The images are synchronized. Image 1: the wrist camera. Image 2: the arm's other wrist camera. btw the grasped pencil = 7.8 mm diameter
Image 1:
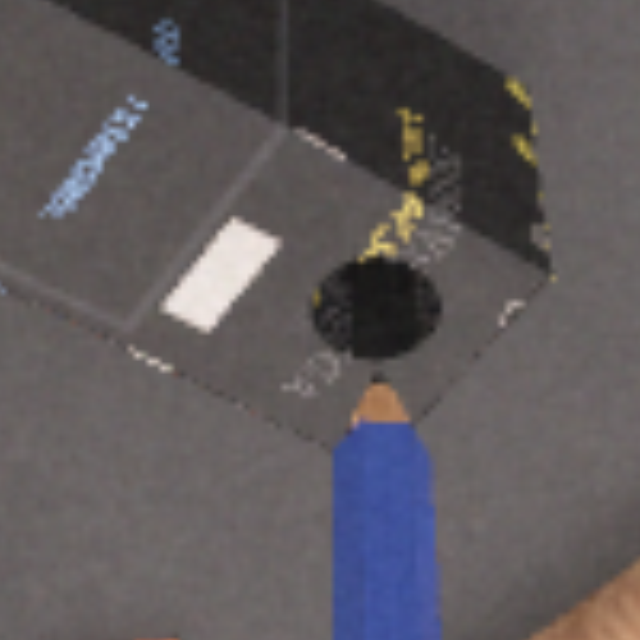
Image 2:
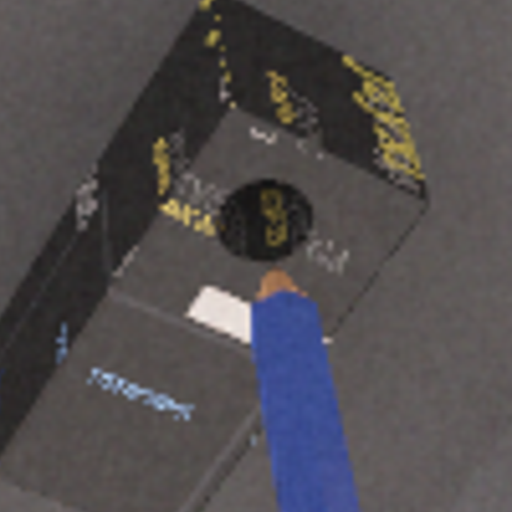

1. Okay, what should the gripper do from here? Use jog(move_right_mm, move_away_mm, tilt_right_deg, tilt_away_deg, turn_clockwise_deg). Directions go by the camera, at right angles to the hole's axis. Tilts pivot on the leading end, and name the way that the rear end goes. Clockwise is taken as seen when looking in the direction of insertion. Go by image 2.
jog(0.0, 0.0, 0, 0, 0)
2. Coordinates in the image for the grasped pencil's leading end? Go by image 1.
(378, 375)
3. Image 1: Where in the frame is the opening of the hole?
(375, 309)
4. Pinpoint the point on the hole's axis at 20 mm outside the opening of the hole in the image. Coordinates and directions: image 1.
(381, 463)
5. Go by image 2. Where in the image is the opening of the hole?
(264, 221)
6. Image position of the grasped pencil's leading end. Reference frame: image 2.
(273, 265)
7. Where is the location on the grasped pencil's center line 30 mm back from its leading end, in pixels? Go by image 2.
(305, 439)
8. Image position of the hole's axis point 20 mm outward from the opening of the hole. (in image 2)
(284, 324)
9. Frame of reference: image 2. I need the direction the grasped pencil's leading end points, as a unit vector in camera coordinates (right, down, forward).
[-0.16, -0.65, 0.74]
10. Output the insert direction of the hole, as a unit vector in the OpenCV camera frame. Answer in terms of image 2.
[-0.16, -0.65, 0.74]
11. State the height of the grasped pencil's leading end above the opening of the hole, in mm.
9.0 mm
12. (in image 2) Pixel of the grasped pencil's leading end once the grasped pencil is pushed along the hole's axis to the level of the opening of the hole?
(264, 221)
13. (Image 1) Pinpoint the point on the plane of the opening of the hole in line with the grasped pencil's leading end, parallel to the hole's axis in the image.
(375, 309)
